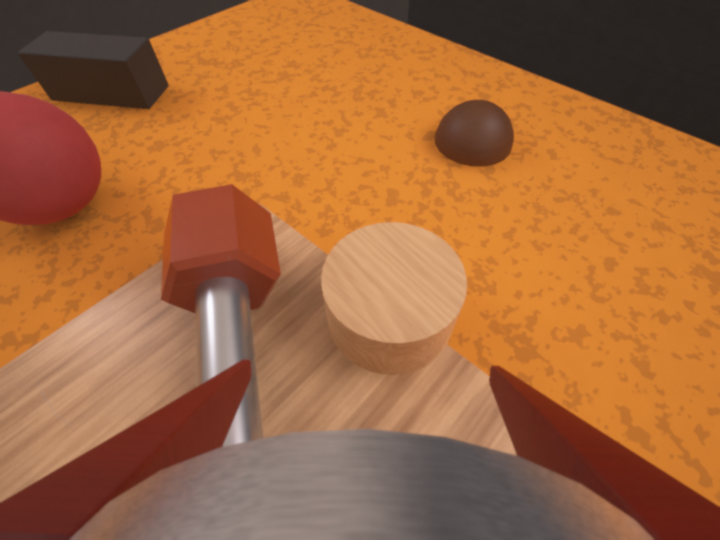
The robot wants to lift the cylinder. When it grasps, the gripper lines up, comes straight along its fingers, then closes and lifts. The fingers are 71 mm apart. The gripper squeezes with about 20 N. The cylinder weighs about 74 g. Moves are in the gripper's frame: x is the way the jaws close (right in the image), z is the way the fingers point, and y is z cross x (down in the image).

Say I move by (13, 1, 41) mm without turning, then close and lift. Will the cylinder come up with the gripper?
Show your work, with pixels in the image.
Open fingertips: (315, 320) and (493, 324)
Their height above the table: 44 mm
Way in: clear.
Between the pads: nothing. They close 8 mm short of it.
Answer: No

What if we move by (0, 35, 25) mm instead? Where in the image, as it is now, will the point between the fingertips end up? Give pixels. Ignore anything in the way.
(368, 421)

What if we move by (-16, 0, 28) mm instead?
(326, 331)

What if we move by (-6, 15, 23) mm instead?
(352, 374)
